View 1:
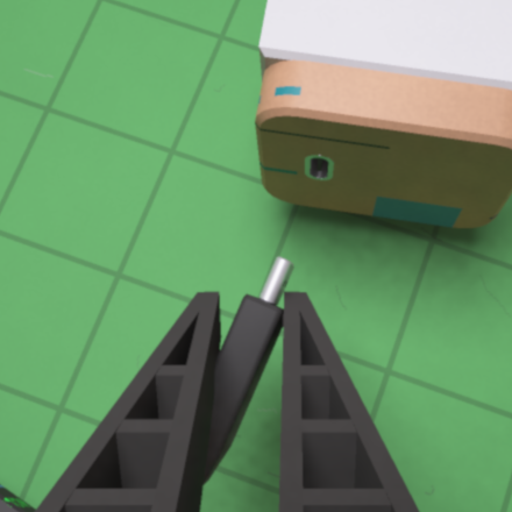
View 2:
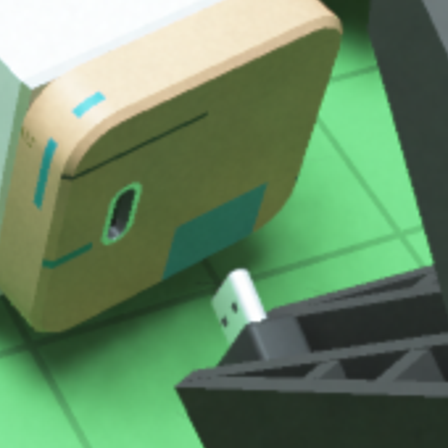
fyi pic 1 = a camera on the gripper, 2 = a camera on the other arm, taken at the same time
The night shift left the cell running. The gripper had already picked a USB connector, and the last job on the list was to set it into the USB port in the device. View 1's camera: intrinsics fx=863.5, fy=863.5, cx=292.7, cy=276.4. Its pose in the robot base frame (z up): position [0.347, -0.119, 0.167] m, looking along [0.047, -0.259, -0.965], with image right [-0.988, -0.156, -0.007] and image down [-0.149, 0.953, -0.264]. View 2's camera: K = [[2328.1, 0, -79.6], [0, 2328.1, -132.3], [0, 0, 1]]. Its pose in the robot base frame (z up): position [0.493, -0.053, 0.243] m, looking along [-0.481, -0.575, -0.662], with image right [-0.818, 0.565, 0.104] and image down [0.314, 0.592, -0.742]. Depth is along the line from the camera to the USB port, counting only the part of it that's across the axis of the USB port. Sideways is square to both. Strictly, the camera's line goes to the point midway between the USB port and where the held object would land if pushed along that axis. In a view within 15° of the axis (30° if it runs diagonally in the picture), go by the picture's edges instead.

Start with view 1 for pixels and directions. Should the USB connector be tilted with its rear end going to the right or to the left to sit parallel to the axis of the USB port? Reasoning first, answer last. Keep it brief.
Leading end at [286, 260]
20 mm back along its center line: [234, 380]
If it were straight, that would be at [264, 389]
The difference has a component of 32.6 px to the left
At about 6.68 px/mm, that's 32.6 / 6.68 = 4.9 mm
Its rear end leans asin(4.9 / 20) = 14° that way, so its leading end points to the right
Answer: right
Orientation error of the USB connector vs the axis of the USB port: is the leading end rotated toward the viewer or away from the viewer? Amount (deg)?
toward, 13 deg
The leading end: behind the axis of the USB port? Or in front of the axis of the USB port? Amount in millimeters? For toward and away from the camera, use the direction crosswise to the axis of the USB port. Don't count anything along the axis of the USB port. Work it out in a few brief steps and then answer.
View 1: leading end at [286, 260], USB port at [319, 167]
View 2: leading end at [228, 285], USB port at [121, 213]
Let g be the gap along the axis, d the offset away from view 1's camera, and s the offset to the right in view 1
s ≈ -2.8 mm
In view 1 it looks 14.7 mm out along the axis: 0.92 g + 0.38 d = 14.7
In view 2 it looks 3.5 mm across the axis (right is positive): -0.59 d + 0.81 s = 3.5
Solving: g = 20.0 mm, d = -9.8 mm
Answer: in front, 9.8 mm
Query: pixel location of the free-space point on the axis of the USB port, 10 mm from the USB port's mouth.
[310, 223]
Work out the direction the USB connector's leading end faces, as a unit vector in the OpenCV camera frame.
[0.40, -0.92, 0.03]
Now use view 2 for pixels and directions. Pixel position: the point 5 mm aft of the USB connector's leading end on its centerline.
[245, 326]
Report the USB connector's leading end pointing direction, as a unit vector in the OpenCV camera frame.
[-0.30, -0.80, 0.52]
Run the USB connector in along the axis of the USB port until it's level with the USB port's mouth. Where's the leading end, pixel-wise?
[119, 167]
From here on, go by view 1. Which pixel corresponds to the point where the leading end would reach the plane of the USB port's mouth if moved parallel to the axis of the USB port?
[306, 142]
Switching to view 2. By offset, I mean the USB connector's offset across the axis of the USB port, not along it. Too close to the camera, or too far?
Too close.
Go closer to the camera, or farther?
Farther.
